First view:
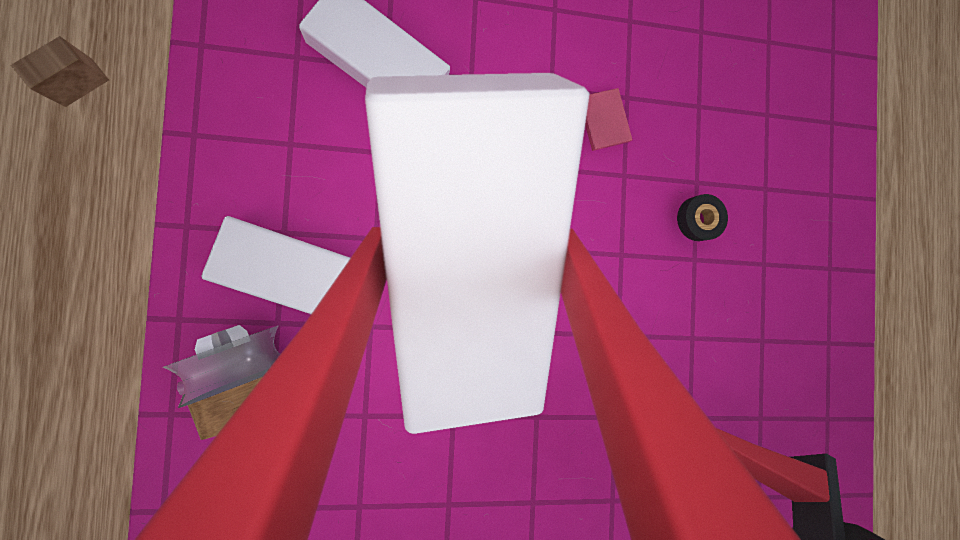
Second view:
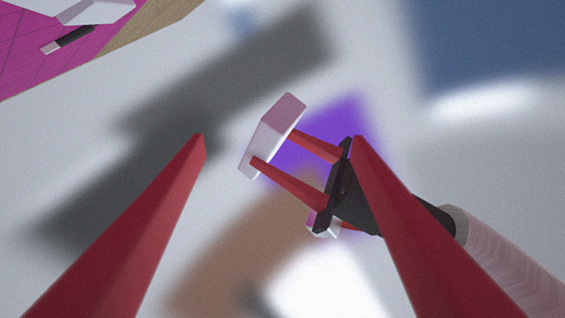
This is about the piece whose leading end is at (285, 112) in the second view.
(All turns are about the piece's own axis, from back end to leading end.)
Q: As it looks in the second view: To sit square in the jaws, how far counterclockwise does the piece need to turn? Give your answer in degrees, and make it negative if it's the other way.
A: 11
